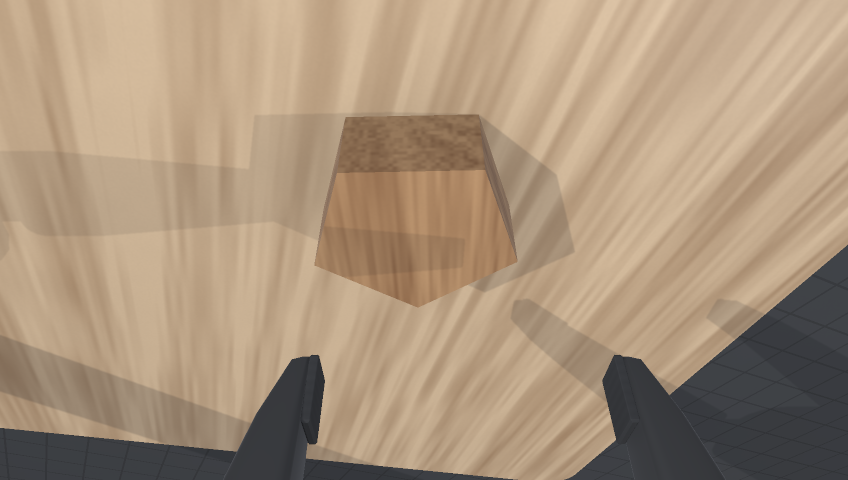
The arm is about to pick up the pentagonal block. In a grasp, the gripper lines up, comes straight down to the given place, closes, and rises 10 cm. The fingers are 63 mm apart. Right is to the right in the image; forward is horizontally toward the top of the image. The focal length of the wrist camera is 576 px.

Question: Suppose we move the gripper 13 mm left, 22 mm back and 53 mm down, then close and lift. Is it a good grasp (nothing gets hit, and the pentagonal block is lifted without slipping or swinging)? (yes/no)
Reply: no

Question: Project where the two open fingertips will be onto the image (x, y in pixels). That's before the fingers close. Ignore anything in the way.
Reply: [309, 254] and [511, 255]

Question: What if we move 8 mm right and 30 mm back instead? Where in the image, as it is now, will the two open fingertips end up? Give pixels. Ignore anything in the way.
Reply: [368, 426] and [611, 426]

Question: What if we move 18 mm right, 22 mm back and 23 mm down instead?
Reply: [409, 334] and [637, 334]

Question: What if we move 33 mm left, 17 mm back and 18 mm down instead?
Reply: [212, 341] and [450, 341]

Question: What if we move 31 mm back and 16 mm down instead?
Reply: [343, 374] and [568, 374]
